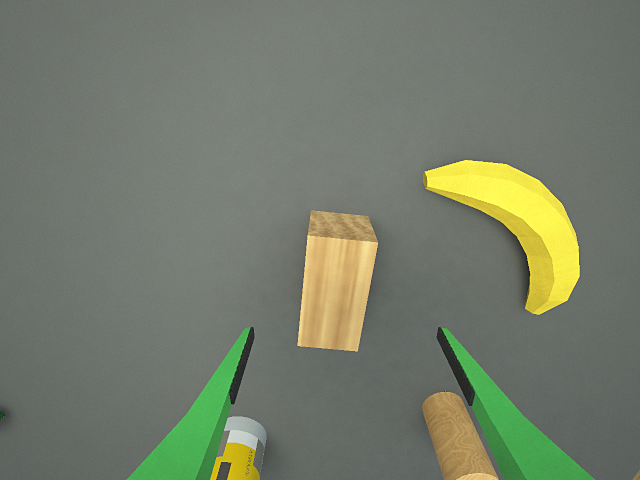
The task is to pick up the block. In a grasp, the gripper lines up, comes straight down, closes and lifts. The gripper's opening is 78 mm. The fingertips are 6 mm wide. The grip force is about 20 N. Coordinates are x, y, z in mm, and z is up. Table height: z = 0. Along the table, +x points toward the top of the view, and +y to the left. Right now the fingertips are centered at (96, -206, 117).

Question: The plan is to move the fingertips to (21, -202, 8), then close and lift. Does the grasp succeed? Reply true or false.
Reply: false

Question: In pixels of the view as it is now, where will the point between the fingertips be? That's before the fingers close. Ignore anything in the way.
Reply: (330, 318)
